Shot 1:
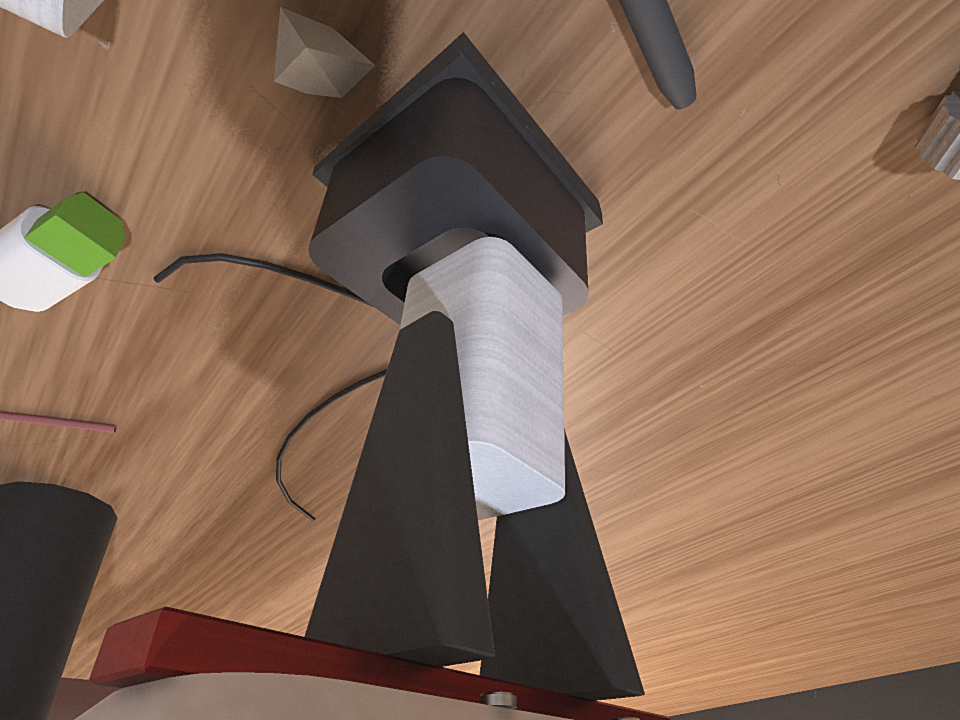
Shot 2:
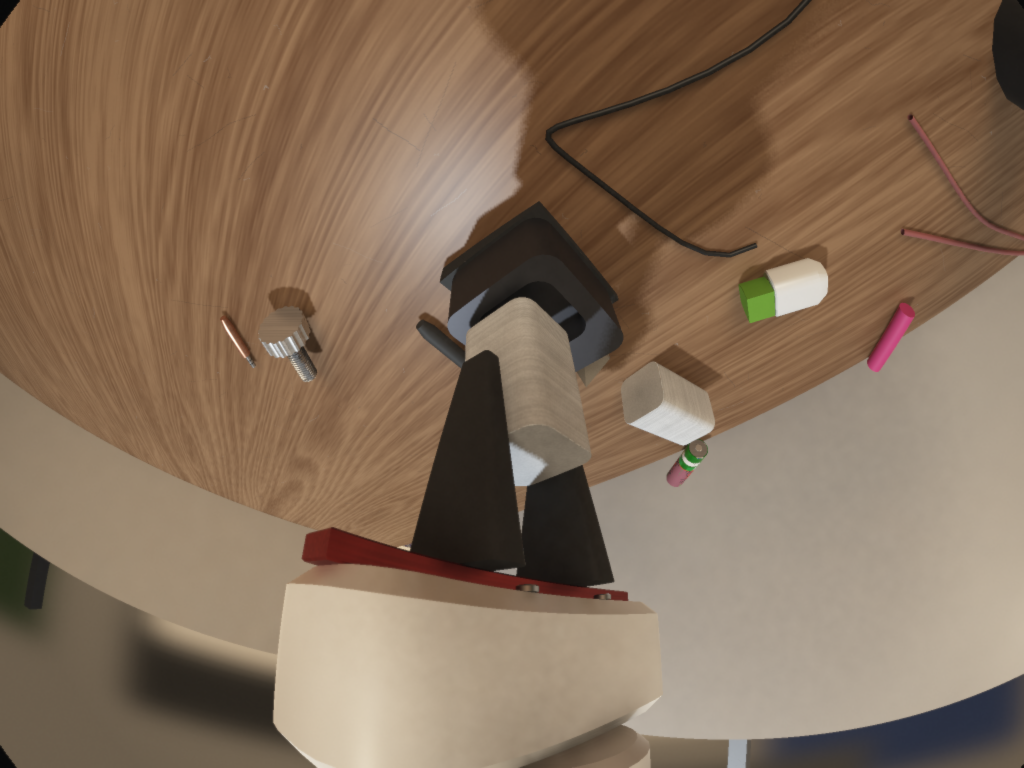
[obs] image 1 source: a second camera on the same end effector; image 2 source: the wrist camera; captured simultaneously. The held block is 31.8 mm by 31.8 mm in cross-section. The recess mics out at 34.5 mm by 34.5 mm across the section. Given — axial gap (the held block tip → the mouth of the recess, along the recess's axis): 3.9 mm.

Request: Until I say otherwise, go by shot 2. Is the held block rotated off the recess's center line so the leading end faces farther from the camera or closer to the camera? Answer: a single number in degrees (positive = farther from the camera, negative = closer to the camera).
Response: -1
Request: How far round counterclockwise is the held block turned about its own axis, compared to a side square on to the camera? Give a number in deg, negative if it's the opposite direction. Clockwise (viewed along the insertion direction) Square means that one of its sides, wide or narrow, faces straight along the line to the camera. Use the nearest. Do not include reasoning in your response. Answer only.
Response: 36
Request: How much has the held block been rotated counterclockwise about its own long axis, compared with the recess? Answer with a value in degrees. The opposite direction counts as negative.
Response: 0
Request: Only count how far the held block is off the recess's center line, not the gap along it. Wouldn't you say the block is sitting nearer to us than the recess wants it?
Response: No
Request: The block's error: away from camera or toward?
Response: Away from the camera.
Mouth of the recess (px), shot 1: [462, 287]
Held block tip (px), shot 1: [485, 294]
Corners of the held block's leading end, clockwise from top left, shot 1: [398, 283], [495, 227], [571, 304], [477, 346]
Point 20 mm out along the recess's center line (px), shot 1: [455, 349]
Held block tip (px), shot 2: [517, 337]
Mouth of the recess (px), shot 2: [533, 325]
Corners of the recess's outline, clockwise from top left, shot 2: [470, 323], [541, 273], [593, 328], [526, 367]
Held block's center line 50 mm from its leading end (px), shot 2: [527, 451]
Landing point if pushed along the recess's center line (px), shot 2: [516, 330]
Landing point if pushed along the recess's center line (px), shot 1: [486, 282]
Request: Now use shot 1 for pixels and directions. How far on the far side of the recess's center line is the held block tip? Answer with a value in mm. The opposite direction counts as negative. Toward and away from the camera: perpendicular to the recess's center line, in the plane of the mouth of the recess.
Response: -2.7
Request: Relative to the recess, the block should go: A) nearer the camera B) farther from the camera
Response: B
